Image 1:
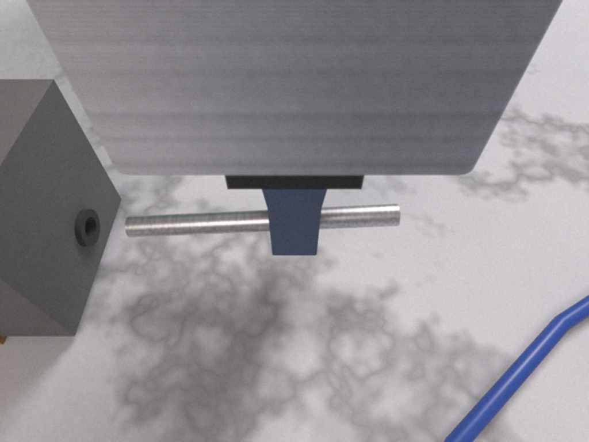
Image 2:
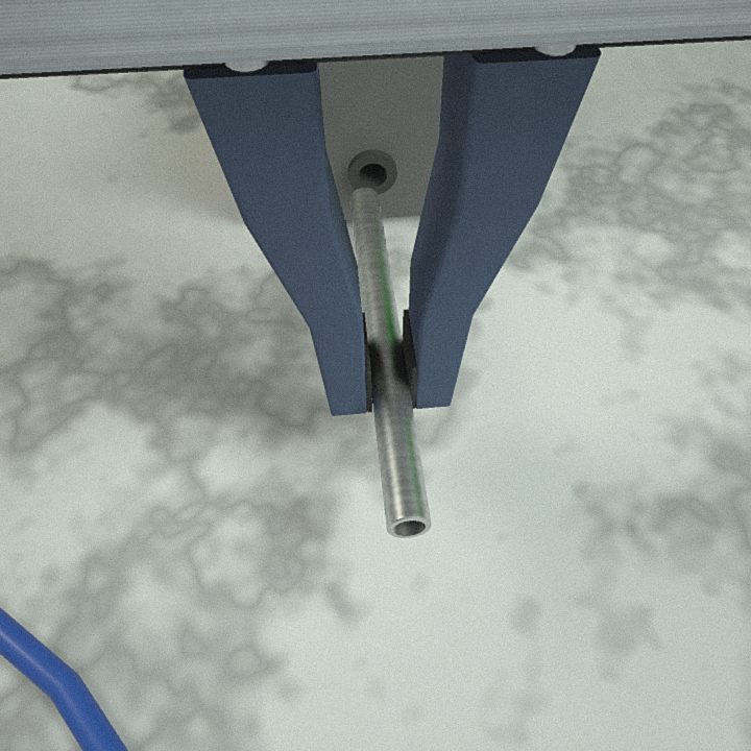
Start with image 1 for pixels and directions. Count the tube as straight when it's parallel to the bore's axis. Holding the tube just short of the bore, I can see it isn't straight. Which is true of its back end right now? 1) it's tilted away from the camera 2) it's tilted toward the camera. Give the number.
2
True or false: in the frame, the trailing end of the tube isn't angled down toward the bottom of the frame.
True
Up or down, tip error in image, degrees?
Down 2.5°
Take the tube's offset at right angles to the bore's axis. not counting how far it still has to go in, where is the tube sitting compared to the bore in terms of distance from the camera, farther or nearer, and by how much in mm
nearer, 7.5 mm
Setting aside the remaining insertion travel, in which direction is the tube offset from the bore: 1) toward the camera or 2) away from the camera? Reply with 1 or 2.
1
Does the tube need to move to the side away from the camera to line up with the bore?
Yes
